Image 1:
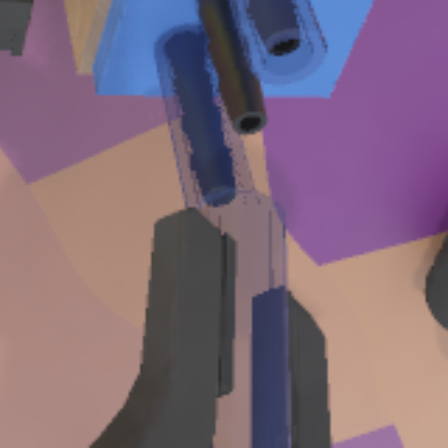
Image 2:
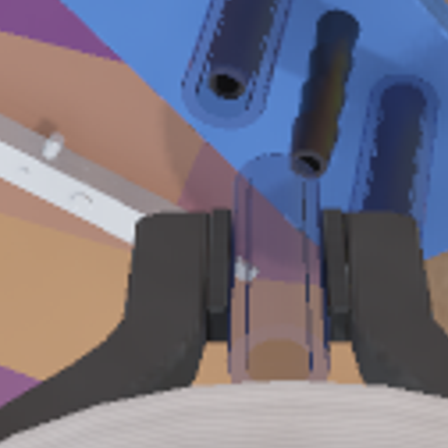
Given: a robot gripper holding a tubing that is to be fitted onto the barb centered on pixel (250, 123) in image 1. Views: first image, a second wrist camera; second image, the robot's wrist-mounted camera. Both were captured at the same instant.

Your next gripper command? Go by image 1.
Swing the tubing's rear end 13° to the right and 5° further from the camera, pivoting on its leading end. Shift the tubing 3.5 mm to the right and 4.0 mm nearer to the camera. Then guide it straight on.
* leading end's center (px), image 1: (246, 214)
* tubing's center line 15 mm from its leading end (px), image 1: (244, 335)
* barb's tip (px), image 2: (308, 165)
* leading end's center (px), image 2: (276, 188)
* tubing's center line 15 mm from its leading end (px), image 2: (277, 271)
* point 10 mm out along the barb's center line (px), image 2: (294, 224)
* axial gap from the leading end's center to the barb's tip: 9.5 mm
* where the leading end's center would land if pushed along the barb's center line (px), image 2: (289, 132)
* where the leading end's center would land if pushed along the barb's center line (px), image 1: (229, 149)
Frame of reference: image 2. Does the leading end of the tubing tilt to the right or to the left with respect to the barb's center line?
left
